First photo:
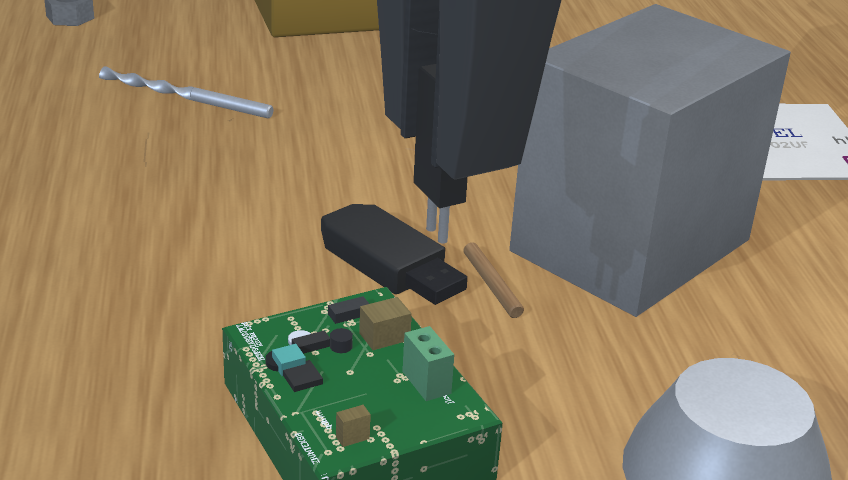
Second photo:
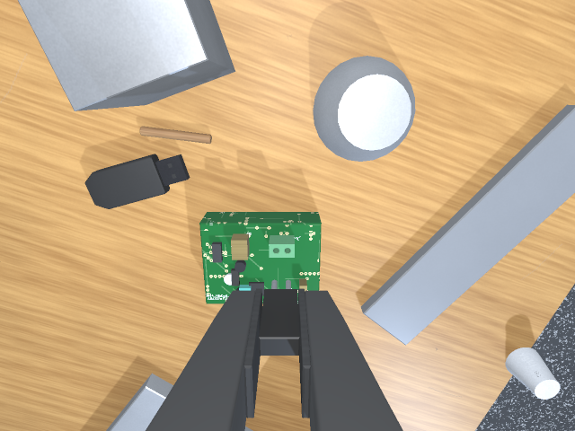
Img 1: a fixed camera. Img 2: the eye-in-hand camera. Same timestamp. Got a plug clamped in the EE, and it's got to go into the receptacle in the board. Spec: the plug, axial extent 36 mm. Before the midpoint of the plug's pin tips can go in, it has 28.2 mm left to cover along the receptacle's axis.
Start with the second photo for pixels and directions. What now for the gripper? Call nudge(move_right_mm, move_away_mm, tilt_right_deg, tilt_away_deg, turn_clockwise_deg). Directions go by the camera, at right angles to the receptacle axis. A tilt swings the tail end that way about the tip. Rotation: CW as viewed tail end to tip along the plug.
nudge(-0.2, 0.0, 0, 0, 0)
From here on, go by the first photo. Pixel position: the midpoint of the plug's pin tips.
(436,234)
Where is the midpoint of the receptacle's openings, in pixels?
(429,343)
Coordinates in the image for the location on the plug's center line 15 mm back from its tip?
(440,171)
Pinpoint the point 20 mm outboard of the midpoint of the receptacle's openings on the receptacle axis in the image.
(434,267)
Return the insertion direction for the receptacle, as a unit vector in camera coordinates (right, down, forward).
[-0.05, 0.85, 0.53]
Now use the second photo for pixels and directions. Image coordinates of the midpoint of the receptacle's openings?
(281,250)
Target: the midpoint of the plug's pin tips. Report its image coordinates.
(281,282)
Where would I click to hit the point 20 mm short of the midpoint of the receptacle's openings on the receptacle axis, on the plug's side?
(281,271)
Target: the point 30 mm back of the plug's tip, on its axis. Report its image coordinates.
(279,333)
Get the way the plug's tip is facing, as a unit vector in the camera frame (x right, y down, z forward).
[0.00, -0.32, 0.95]
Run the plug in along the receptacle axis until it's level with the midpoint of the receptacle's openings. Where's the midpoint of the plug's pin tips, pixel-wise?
(282,251)
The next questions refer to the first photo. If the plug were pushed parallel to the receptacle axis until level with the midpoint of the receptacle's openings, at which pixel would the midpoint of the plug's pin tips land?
(429,344)
